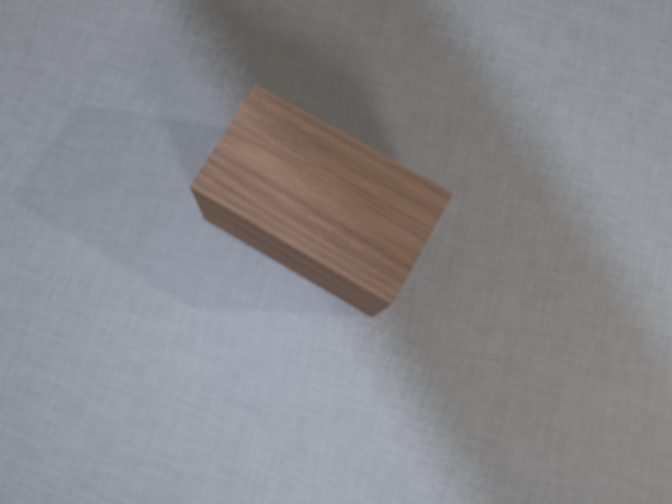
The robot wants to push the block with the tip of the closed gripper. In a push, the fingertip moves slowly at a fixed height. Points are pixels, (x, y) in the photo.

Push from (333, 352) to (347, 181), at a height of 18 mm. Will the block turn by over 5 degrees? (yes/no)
yes
